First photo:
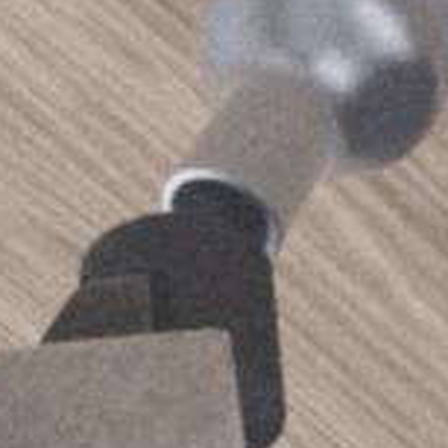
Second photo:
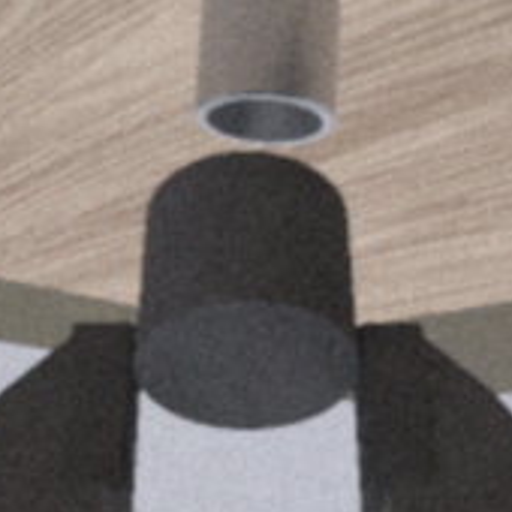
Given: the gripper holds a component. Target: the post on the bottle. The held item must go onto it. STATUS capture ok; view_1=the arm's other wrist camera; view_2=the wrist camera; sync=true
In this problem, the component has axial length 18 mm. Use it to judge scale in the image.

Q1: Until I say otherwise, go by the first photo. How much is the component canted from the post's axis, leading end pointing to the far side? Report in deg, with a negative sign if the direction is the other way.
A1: 10
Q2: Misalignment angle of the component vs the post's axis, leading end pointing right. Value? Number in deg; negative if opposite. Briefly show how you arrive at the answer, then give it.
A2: Leading end at (176, 277)
10 mm back along its center line: (177, 353)
If it were straight, that would be at (133, 345)
The difference has a component of 41.7 px right
At about 10.08 px/mm, that's 41.7 / 10.08 = 4.1 mm
Its tail end leans asin(4.1 / 10) = 24° that way, so its leading end points left
Final answer: -24
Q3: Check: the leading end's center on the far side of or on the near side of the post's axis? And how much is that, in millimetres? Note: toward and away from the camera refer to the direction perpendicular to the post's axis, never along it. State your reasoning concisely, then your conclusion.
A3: The first photo: leading end at (176, 277), post at (219, 220)
The second photo: leading end at (246, 221), post at (264, 121)
Let g be the gap along the axis, d the offset away from the first photo's camera, and s the offset to the right in the first photo
s ≈ -0.6 mm
In the first photo it looks 7.5 mm out along the axis: 0.76 g + 0.65 d = 7.5
In the second photo it looks -1.2 mm across the axis (right is positive): 0.89 d + 0.45 s = -1.2
Solving: g = 10.8 mm, d = -1.0 mm
Final answer: 1.0 mm to the near side
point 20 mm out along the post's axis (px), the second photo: (253, 311)
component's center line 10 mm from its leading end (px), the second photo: (246, 299)
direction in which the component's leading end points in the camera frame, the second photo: [0.00, -0.81, 0.58]
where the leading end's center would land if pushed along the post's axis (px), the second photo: (252, 121)
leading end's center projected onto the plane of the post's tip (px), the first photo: (217, 212)
